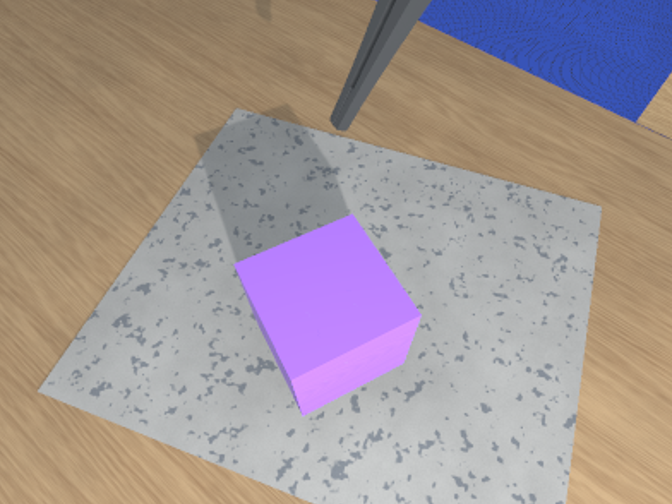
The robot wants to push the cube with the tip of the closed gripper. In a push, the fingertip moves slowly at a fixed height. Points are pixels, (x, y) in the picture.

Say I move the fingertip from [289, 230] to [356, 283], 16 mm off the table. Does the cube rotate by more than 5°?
Yes
